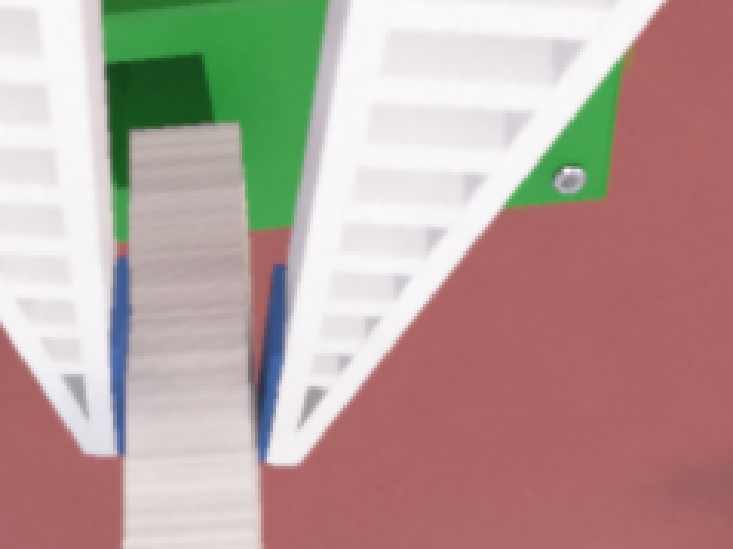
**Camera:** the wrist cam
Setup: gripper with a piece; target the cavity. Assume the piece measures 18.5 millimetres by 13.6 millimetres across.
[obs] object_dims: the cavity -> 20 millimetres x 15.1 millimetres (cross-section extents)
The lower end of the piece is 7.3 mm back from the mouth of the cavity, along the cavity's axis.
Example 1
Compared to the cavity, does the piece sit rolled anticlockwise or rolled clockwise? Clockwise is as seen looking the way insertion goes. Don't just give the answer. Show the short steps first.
Across its tip, its midline runs from (145, 183) to (239, 175)
Matched to the cavity, that would run from (145, 185) to (239, 173)
So it's rolled about 3° clockwise
Final answer: Clockwise
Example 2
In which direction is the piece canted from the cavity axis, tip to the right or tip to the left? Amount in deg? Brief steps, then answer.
Tip at (192, 179)
50 mm back along its center line: (196, 494)
If it were straight, that would be at (174, 481)
The difference has a component of 22.8 px to the right
At about 8.89 px/mm, that's 22.8 / 8.89 = 2.6 mm
Its back end leans asin(2.6 / 50) = 3° that way, so its tip points to the left
Final answer: 3 degrees left
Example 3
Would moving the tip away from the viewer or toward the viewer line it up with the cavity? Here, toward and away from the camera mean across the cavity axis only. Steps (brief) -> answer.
Tip at (192, 179), cavity at (157, 124)
Gap along the axis ≈ 7.3 mm
Pushed straight in, it lands at (194, 142)
Its miss has a component of 14.6 px away from the viewer
Scale that way ≈ 6.2 px/mm
Offset = 14.6 / 6.2 = 2.4 mm
Final answer: Toward
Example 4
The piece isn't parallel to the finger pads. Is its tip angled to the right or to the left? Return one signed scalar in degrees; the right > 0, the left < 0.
-3
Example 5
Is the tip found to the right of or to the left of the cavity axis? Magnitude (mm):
5.1 mm right
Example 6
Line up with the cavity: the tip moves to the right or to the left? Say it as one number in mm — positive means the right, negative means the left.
-5.1
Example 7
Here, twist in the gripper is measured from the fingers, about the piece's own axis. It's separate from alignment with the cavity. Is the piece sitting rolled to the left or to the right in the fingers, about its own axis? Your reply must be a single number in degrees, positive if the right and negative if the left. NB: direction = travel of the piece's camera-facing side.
-7
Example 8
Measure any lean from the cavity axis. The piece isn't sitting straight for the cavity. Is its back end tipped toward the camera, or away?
Away
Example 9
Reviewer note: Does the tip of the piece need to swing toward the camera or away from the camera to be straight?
The tip needs to swing 2° away from the camera.
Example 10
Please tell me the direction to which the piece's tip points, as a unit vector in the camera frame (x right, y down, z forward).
[-0.01, -0.87, 0.50]
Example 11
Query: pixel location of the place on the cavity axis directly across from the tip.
(154, 161)
